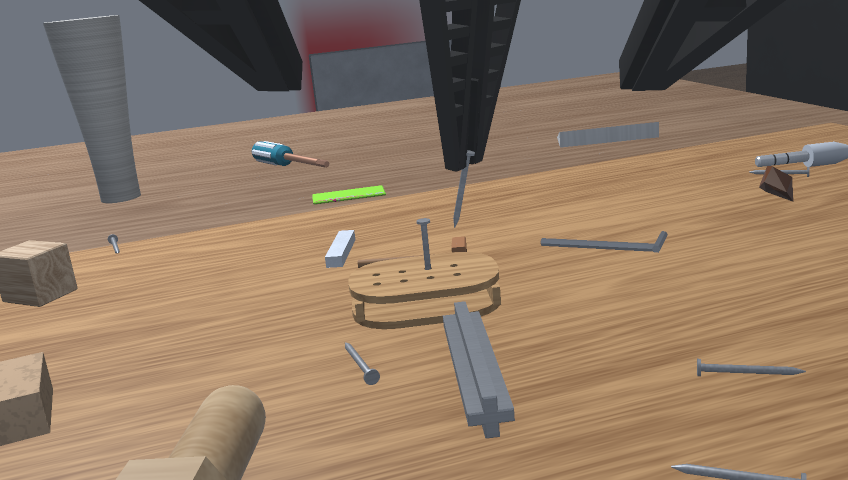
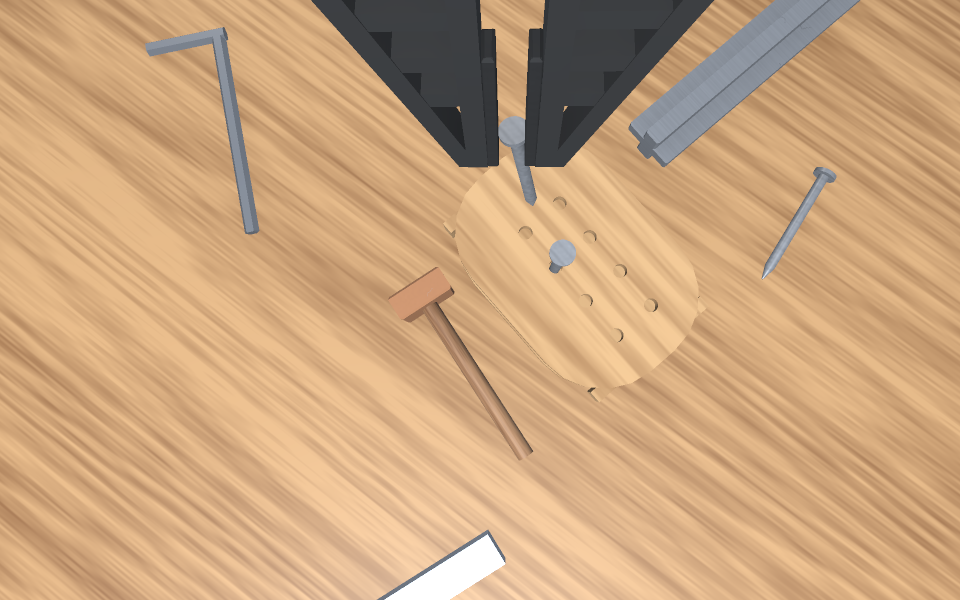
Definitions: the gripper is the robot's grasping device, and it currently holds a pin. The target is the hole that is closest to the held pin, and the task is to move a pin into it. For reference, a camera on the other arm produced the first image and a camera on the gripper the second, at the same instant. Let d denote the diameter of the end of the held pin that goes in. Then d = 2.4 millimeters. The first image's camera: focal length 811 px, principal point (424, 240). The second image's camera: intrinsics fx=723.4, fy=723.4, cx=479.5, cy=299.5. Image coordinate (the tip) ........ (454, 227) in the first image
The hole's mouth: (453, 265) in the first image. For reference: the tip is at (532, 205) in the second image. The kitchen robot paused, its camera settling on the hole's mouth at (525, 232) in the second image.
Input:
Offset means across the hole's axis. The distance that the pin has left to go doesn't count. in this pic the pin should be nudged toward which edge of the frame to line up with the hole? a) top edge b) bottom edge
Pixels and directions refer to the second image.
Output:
b
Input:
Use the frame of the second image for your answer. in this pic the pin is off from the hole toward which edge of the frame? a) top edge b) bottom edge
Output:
a
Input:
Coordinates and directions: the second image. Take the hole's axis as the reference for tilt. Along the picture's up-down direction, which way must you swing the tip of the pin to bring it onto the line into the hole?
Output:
Upward
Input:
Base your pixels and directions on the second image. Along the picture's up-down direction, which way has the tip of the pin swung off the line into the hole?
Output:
Downward
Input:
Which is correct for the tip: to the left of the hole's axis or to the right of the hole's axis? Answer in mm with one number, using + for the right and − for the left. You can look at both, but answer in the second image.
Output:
1
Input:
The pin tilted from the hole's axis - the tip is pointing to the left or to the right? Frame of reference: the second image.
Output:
Right
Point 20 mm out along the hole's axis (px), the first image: (449, 218)
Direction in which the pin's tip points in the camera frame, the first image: [-0.15, 0.94, 0.31]
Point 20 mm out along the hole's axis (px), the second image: (528, 214)
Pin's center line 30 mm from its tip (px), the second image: (514, 132)
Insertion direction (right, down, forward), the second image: [0.03, 0.09, 1.00]
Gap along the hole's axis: 17 mm
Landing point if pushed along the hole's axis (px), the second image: (529, 221)
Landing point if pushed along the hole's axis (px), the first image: (458, 267)
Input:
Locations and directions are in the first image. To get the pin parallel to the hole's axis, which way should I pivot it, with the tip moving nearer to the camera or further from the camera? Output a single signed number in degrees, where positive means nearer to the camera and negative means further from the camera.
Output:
0
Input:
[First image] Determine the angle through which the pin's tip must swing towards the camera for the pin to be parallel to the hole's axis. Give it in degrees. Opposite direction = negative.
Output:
0
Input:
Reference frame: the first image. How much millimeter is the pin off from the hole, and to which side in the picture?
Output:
2 mm to the right
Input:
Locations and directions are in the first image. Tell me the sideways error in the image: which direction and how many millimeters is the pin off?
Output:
Right, 2 mm
